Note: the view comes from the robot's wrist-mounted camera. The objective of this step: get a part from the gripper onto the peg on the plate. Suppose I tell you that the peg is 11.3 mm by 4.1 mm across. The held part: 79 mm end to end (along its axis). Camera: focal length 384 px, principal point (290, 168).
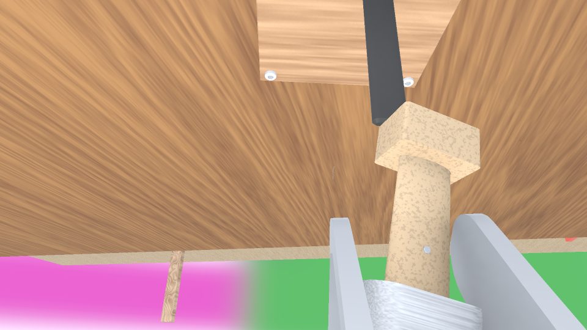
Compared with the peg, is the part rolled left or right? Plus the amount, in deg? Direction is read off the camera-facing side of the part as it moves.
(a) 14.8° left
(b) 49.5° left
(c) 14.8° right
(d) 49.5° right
c
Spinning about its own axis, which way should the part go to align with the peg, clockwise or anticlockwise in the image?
It should go anticlockwise.
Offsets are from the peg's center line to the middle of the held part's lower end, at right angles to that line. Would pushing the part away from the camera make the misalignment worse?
No
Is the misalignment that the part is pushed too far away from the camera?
No
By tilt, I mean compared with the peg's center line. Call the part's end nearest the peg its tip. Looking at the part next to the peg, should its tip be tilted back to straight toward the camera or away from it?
Its tip should be tilted back toward the camera.
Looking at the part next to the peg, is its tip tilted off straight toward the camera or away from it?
Its tip is tilted off away from the camera.
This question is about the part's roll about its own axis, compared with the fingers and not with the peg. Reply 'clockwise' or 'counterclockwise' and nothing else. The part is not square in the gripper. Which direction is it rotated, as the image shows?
clockwise
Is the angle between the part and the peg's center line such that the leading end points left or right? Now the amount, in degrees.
right, 9.6°
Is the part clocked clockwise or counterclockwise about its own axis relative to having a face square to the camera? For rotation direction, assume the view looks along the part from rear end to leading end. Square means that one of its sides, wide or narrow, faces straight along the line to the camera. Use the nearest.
clockwise
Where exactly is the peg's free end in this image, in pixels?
(390, 124)
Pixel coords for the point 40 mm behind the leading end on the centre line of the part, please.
(418, 275)
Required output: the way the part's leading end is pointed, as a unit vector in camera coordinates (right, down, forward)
[0.21, -0.86, 0.46]
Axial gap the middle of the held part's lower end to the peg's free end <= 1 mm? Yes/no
no
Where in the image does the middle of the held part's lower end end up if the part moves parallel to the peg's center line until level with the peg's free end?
(423, 100)
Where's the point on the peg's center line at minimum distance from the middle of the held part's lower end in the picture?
(393, 150)
